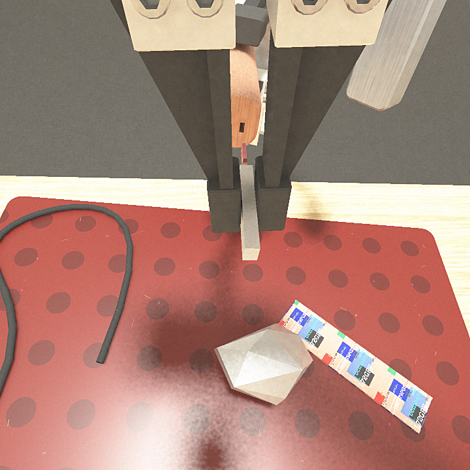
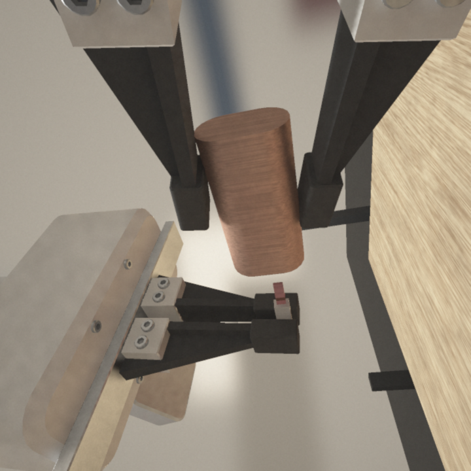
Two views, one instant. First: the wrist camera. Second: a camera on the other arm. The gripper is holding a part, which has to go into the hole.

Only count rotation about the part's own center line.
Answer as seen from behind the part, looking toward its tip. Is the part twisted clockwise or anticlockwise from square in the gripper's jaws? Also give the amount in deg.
clockwise, 6.1 deg
